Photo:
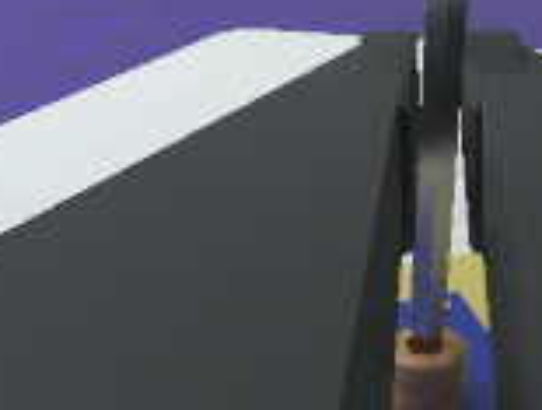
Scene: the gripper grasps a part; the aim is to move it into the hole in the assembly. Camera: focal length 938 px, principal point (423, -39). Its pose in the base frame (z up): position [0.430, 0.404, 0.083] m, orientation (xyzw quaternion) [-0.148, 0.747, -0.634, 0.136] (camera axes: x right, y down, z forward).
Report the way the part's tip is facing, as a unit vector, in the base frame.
[0.16, -0.20, -0.97]
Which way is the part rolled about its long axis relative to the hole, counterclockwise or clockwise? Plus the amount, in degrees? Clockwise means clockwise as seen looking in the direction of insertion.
Unclear from this view: somewhere between 51 degrees clockwise and 15 degrees clockwise. I'd look again from closer, or from another side.
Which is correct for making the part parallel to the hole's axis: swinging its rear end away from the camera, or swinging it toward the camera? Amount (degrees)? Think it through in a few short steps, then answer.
If it were straight, the part would be seen about 60° from end-on
It's seen about 45° from end-on
Its rear end leans 60 - 45 = 15° toward the camera, so its tip points away from the camera
Answer: Away, 15 degrees
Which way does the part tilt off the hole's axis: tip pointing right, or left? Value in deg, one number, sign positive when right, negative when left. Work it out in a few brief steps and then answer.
Tip at (426, 326)
30 mm back along its center line: (438, 130)
If it were straight, that would be at (422, 102)
The difference has a component of 15.3 px right
At about 8.31 px/mm, that's 15.3 / 8.31 = 1.8 mm
Its rear end leans asin(1.8 / 30) = 3° that way, so its tip points left
Answer: -3
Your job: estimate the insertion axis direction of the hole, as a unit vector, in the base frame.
[0.00, 0.00, -1.00]
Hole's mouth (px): (427, 343)
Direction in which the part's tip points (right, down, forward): [-0.05, 0.92, 0.40]
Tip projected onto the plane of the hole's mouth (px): (426, 343)
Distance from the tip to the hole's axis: 0.0 mm
